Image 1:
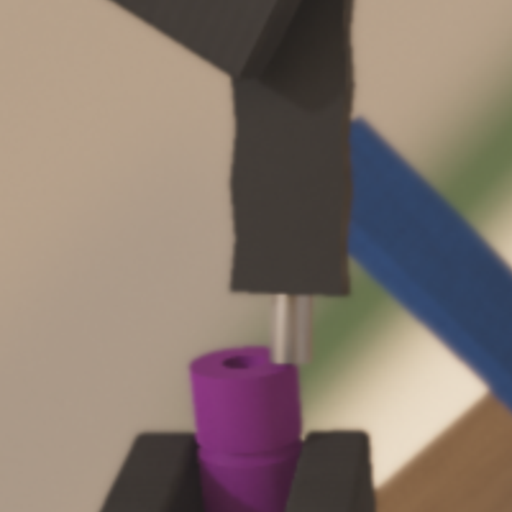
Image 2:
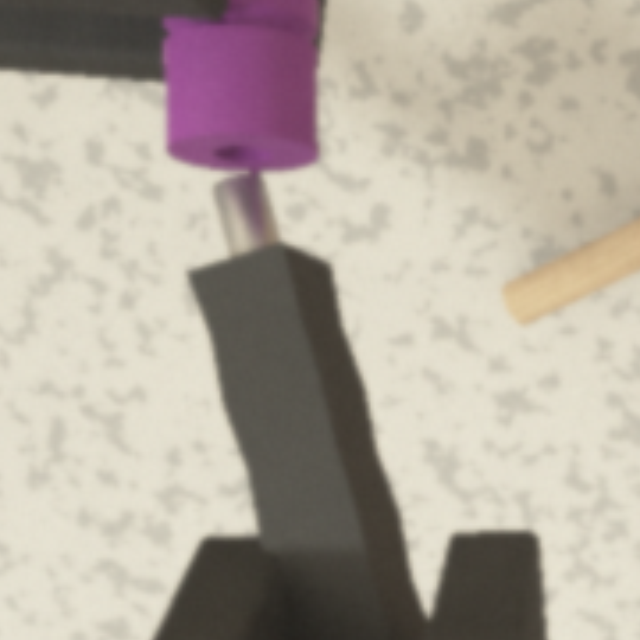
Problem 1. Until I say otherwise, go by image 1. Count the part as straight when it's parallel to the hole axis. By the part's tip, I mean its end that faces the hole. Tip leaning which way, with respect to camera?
Toward the camera.

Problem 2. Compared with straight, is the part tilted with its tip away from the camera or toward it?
It's tilted with its tip toward the camera.

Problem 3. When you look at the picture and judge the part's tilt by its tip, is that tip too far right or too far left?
The tip is too far left.

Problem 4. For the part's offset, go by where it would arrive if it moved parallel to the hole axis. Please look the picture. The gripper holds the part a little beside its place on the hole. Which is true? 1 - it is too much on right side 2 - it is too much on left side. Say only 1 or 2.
1

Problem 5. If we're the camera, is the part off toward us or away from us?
toward us

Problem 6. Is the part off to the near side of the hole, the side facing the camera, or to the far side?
near

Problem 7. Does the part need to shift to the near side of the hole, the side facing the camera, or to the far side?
far
